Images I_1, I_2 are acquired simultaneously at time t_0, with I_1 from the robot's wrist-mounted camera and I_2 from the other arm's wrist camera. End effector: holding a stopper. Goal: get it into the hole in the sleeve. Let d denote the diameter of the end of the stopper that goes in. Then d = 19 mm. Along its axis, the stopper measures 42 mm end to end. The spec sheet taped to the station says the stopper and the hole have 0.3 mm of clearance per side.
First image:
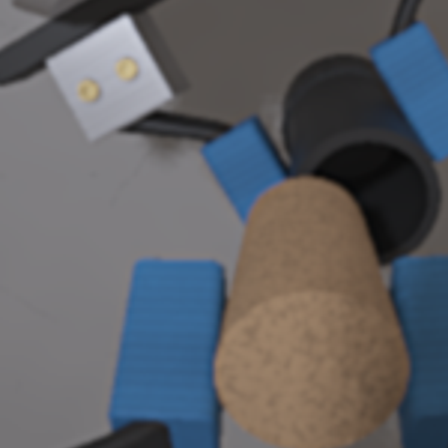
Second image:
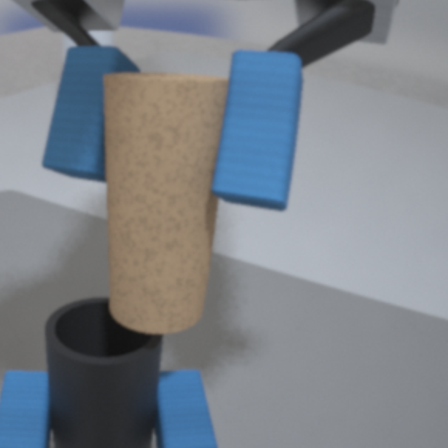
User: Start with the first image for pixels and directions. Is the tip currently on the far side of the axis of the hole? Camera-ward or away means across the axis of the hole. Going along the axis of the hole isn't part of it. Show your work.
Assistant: The first image: tip at [304, 232], hole at [366, 200]
The second image: tip at [156, 307], hole at [104, 327]
Let g be the gap along the axis, d the offset away from the first image's camera, and s the offset to the right in the first image
s ≈ -9.9 mm
In the first image it looks 2.3 mm out along the axis: 0.34 g + 0.93 d + 0.1 s = 2.3
In the second image it looks 3.8 mm out along the axis: 0.82 g + 0.53 d + 0.19 s = 3.8
Solving: g = 6.1 mm, d = 1.3 mm
Answer: yes
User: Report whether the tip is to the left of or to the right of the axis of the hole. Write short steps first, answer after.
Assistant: Tip at [304, 232], hole at [366, 200]
Gap along the axis ≈ 6.1 mm
Pushed straight in, it lands at [303, 218]
Its miss has a component of 64.6 px left
Scale that way ≈ 6.52 px/mm
Offset = 64.6 / 6.52 = 9.9 mm
Answer: left
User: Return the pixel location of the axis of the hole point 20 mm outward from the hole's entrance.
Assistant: [379, 249]
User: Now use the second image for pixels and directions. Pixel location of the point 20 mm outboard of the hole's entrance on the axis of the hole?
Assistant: [104, 234]
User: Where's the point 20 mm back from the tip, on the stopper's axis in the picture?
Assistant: [162, 206]
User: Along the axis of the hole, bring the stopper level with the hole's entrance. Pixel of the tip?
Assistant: [154, 333]
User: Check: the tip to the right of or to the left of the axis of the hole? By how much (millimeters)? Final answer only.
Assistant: right, 9.9 mm
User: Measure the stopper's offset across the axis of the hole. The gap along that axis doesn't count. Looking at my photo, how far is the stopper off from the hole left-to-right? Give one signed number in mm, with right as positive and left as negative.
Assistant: +9.9 mm
